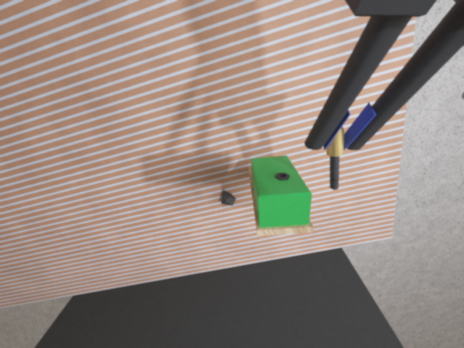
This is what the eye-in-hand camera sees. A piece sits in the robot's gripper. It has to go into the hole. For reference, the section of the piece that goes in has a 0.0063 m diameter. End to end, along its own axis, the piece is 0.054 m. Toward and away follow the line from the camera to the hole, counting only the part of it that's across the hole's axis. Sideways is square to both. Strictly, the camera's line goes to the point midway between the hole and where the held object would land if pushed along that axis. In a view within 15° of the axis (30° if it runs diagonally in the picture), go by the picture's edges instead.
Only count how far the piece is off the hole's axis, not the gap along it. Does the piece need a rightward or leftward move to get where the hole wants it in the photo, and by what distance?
Leftward, 41.6 mm
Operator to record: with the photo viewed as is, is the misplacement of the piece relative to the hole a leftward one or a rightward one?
Rightward
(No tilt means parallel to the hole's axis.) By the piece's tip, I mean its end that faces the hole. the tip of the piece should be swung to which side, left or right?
left
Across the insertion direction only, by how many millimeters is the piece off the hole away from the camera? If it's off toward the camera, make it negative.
-16.1 mm
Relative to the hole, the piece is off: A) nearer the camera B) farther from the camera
A
